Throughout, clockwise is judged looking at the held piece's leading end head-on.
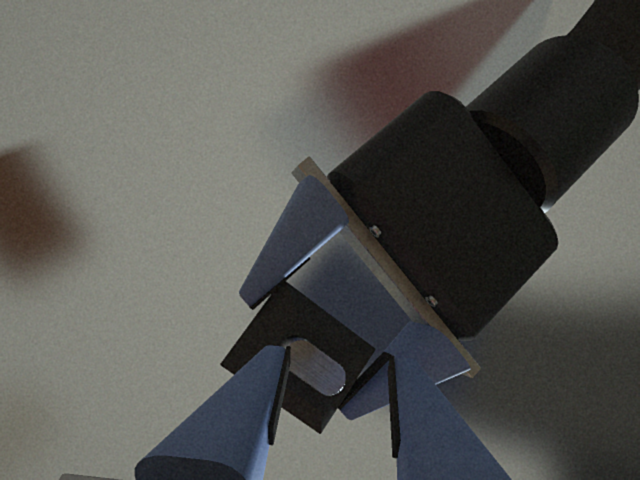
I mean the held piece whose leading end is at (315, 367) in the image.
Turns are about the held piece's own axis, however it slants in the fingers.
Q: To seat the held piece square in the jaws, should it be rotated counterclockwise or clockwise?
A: clockwise
